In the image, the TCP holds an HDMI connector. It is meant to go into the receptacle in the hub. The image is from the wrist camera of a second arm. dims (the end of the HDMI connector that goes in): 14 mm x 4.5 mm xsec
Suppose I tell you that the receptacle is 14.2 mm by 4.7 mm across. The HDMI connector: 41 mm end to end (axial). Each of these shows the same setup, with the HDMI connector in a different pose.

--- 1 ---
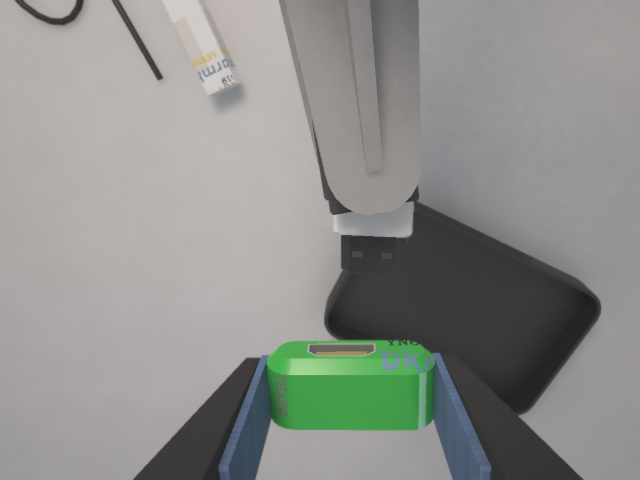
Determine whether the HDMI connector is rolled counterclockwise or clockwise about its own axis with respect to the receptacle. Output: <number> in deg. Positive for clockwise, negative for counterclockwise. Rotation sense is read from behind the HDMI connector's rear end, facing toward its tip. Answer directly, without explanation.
7
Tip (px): [372, 270]
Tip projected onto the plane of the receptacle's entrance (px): [373, 335]

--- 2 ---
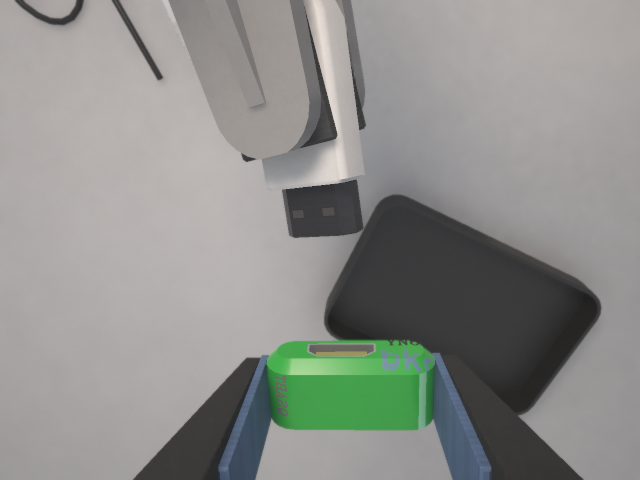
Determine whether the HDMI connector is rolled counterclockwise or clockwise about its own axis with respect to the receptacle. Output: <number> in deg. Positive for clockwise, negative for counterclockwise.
26
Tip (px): [323, 234]
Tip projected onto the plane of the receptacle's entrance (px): [329, 381]

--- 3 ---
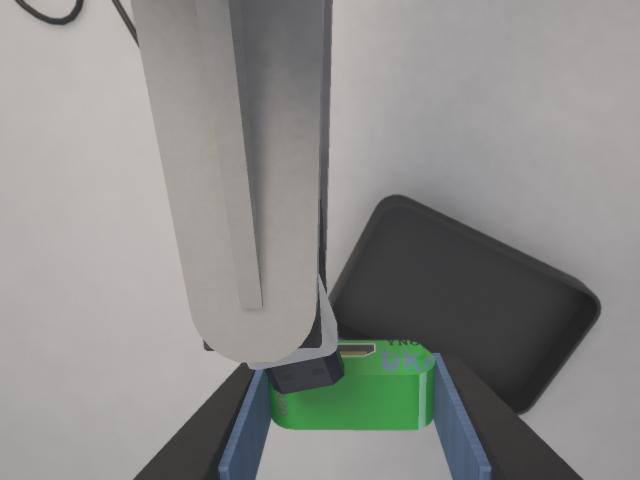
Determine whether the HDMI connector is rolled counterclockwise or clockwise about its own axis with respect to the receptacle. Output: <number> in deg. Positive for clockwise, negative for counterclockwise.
0
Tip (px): [309, 381]
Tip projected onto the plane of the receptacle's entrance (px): [309, 389]

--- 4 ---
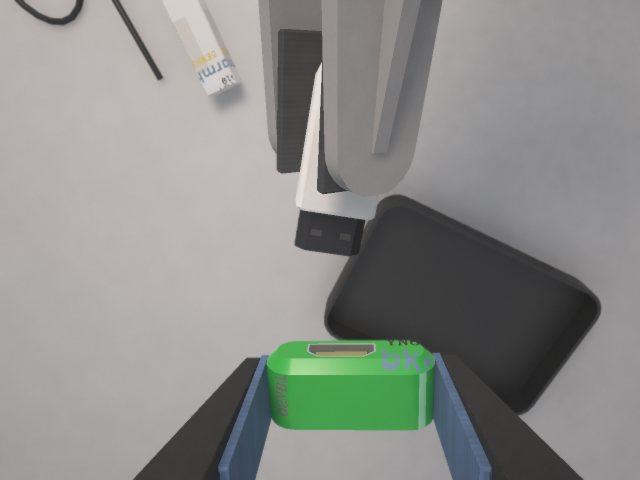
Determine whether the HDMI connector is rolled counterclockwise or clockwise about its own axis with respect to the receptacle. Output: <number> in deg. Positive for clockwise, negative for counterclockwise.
-7
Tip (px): [326, 250]
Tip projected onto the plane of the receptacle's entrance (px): [330, 338]

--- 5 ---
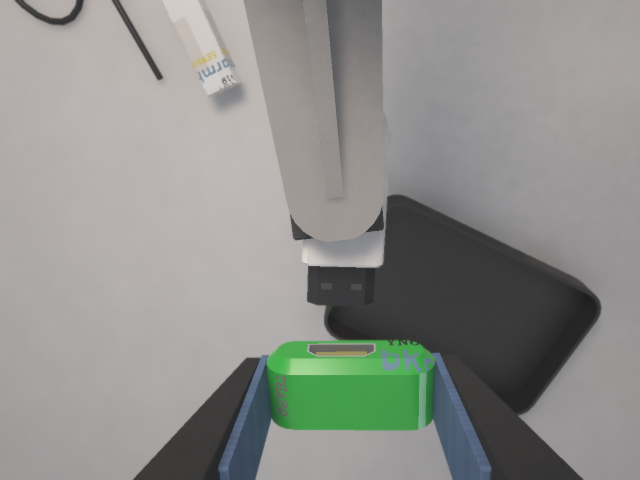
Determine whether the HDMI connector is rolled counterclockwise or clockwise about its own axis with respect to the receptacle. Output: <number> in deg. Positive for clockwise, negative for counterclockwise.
-4
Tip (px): [340, 302]
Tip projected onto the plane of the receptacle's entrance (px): [341, 349]

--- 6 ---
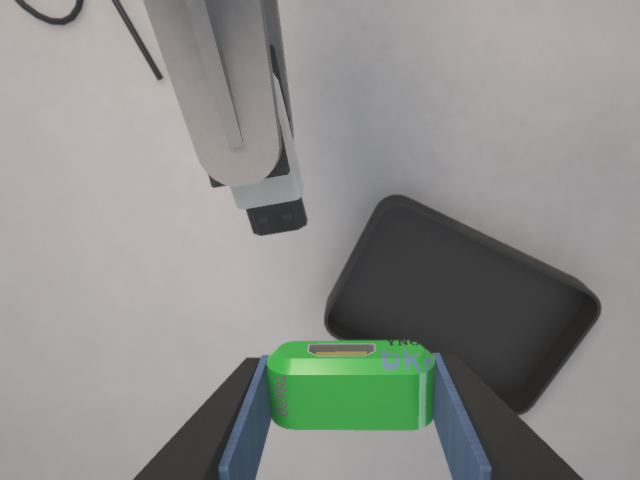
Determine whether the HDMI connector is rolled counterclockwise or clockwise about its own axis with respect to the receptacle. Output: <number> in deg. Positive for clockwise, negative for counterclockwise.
0
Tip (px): [280, 229]
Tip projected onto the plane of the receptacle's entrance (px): [285, 304]

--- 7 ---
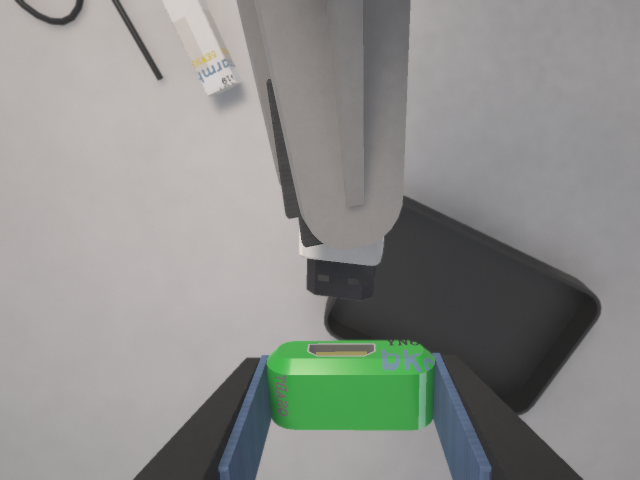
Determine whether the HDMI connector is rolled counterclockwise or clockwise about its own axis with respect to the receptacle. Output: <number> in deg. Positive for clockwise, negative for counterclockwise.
8
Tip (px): [339, 293]
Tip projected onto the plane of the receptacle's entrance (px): [341, 349]
